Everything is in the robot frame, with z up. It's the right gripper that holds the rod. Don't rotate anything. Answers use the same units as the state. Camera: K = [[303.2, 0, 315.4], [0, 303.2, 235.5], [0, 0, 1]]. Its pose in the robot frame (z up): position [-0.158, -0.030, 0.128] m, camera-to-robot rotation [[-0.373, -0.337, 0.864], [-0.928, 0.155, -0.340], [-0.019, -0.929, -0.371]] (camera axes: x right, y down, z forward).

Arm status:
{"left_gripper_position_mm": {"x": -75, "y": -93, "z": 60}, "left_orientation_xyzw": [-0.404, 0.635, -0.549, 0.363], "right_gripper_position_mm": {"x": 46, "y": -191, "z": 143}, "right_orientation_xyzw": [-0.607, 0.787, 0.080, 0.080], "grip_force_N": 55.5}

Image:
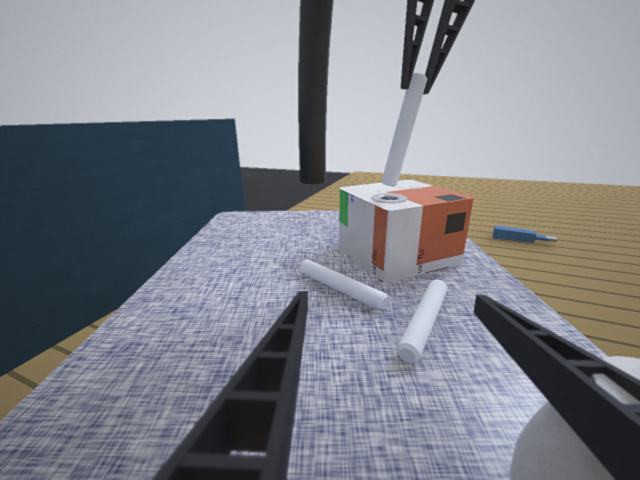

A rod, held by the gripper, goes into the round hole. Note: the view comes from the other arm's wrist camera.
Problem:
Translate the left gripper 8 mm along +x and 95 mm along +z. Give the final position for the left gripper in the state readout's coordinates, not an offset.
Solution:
{"x": -67, "y": -93, "z": 155}
